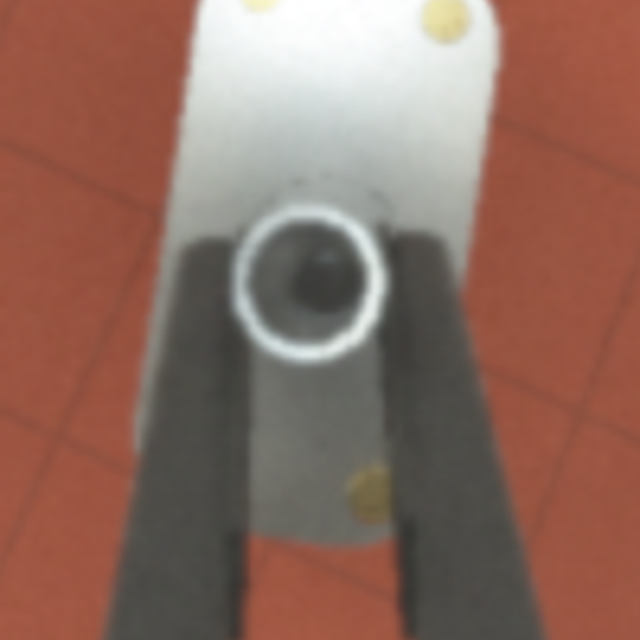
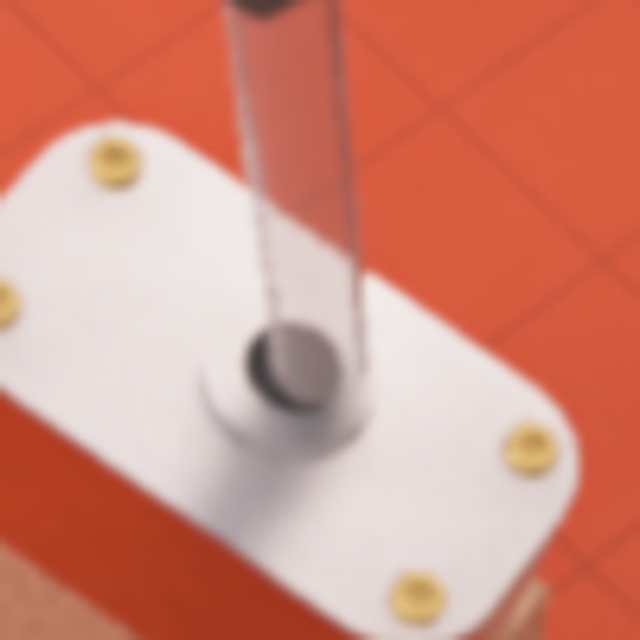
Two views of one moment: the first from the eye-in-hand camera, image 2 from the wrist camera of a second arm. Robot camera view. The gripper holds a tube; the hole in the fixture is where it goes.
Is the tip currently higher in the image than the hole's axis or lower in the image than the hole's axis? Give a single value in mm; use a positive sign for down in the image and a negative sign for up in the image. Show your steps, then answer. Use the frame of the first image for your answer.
Tip at [329, 295], hole at [326, 264]
Gap along the axis ≈ 2.6 mm
Pushed straight in, it lands at [329, 290]
Its miss has a component of 25.3 px down in the image
Scale that way ≈ 10.93 px/mm
Offset = 25.3 / 10.93 = 2.3 mm
So: 2.3

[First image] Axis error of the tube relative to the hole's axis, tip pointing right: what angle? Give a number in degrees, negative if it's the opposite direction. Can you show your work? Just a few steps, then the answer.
Tip at [329, 295]
50 mm back along its center line: [318, 288]
If it were straight, that would be at [331, 422]
The difference has a component of 12.3 px left
At about 14.1 px/mm, that's 12.3 / 14.1 = 0.9 mm
Its tail end leans asin(0.9 / 50) = 1° that way, so its tip points right
So: 1

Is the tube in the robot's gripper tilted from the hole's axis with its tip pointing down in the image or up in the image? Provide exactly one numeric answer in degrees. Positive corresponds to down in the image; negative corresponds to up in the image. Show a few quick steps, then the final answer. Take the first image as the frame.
Tip at [329, 295]
50 mm back along its center line: [318, 288]
If it were straight, that would be at [331, 422]
The difference has a component of 131.7 px up in the image
At about 14.59 px/mm, that's 131.7 / 14.59 = 9.0 mm
Its tail end leans asin(9.0 / 50) = 10° that way, so its tip points down in the image
So: 10

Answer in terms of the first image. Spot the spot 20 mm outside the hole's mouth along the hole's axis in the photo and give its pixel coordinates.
[327, 303]

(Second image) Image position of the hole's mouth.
[293, 366]

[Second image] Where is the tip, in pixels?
[321, 362]

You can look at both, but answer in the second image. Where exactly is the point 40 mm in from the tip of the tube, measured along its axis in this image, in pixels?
[292, 91]

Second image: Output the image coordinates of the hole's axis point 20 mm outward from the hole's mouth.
[319, 256]

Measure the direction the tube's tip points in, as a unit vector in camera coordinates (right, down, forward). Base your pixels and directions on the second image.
[-0.04, 0.39, 0.92]

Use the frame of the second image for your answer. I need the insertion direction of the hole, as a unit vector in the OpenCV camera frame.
[-0.21, 0.33, 0.92]

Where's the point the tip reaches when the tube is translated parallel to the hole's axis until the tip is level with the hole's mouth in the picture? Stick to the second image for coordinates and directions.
[318, 375]

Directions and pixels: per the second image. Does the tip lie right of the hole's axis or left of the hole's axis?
Right

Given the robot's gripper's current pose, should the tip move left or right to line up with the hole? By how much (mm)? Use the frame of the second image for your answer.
Left, 2.3 mm
